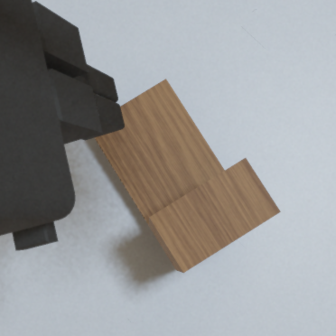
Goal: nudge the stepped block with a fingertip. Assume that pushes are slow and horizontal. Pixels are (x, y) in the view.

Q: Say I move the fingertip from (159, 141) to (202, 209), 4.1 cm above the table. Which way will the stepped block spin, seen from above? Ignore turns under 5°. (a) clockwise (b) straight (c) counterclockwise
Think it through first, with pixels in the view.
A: In the view, it goes mostly down.
The center of mass is at (190, 198).
The push's line passes through the center of mass.
Pushing down, through the center of mass, slides it with almost no turn.
Answer: b
